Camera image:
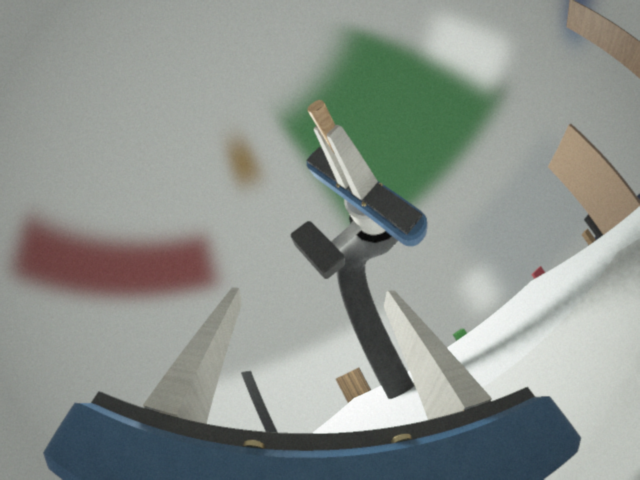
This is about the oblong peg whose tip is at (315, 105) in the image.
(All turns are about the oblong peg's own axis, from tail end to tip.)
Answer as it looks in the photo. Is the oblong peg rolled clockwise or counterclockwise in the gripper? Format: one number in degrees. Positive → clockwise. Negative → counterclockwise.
+15
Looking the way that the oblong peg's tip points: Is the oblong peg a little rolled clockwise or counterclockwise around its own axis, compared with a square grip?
counterclockwise
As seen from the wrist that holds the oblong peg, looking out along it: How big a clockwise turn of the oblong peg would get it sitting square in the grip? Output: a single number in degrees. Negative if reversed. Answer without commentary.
+15
